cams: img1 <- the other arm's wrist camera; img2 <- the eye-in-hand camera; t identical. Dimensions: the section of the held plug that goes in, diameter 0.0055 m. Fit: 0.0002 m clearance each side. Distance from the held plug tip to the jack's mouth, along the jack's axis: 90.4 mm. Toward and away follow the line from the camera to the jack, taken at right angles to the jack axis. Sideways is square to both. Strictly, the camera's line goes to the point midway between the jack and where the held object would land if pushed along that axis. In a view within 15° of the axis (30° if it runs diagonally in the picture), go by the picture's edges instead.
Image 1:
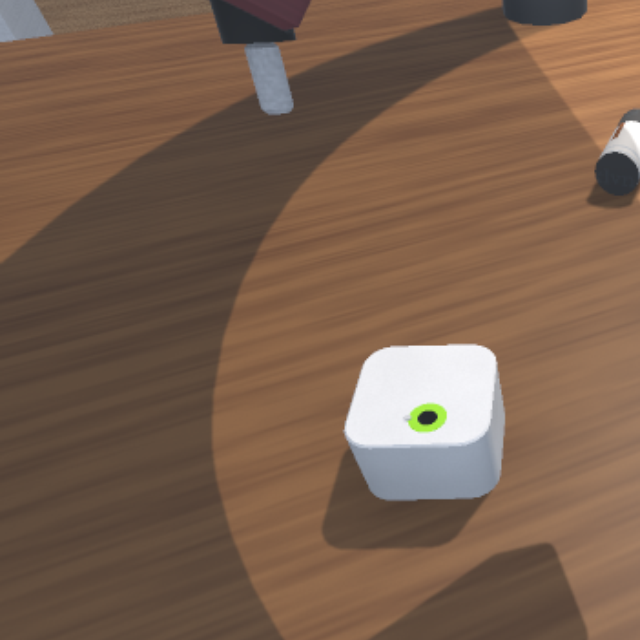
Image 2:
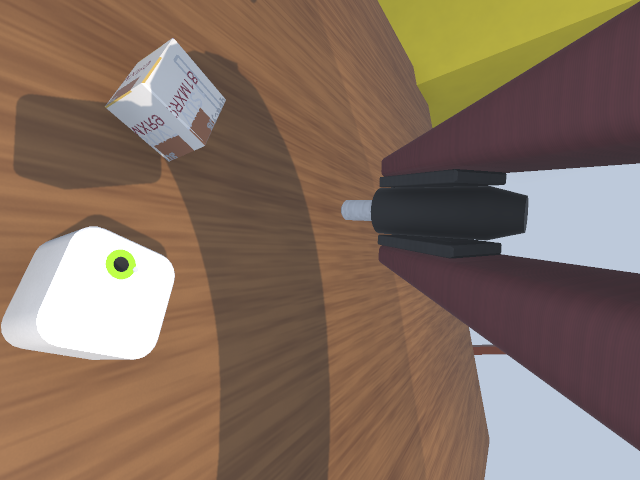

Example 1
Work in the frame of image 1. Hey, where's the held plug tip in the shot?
(279, 112)
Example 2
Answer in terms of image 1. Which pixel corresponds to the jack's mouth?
(427, 417)
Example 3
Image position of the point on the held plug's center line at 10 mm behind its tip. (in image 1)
(261, 48)
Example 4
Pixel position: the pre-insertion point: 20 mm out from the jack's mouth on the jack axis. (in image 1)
(412, 368)
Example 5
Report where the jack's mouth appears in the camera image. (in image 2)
(121, 264)
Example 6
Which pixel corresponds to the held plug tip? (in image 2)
(344, 209)
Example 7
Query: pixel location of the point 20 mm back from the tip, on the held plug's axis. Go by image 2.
(415, 211)
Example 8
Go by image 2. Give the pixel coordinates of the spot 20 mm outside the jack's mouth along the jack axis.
(154, 256)
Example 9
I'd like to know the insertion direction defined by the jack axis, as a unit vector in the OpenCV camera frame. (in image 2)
[-0.86, 0.18, 0.48]
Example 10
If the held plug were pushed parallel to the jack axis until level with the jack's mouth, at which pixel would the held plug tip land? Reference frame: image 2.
(144, 258)
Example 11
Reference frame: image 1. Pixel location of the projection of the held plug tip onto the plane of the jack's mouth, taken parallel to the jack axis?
(396, 433)
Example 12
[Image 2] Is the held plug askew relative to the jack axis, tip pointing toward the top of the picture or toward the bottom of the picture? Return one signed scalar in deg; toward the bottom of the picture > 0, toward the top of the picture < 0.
-13
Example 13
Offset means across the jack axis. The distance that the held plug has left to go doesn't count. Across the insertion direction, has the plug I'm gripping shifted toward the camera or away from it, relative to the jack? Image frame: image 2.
It has shifted away from the camera.
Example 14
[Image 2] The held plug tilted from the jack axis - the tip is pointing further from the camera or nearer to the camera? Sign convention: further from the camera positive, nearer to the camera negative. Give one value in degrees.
8
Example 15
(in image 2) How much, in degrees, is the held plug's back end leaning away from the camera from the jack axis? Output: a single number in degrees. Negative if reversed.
-8
